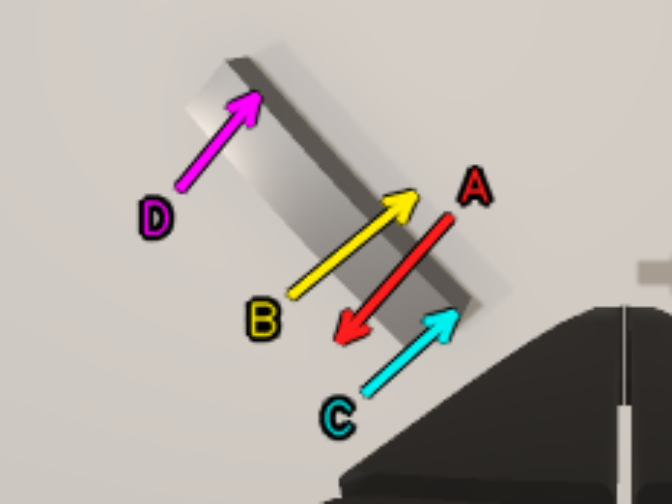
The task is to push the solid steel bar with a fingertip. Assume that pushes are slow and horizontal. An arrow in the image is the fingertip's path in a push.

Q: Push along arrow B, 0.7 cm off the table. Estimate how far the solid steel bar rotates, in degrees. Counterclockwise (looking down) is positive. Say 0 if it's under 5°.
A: 39
